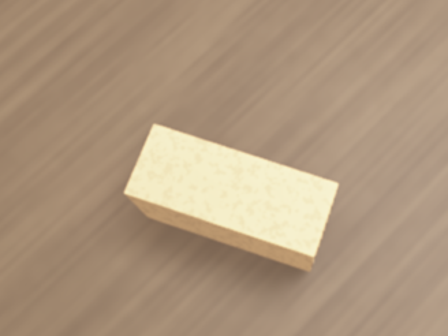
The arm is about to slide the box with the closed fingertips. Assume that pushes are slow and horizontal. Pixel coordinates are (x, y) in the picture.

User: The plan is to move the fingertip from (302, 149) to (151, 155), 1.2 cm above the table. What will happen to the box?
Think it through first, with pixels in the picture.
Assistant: In the picture, it goes mostly left.
The center of mass is at (235, 201).
The push's line passes above the center of mass.
Pushing left, above the center of mass, turns it counterclockwise.
Answer: It slides, and turns counterclockwise by about 15° (seen from above).
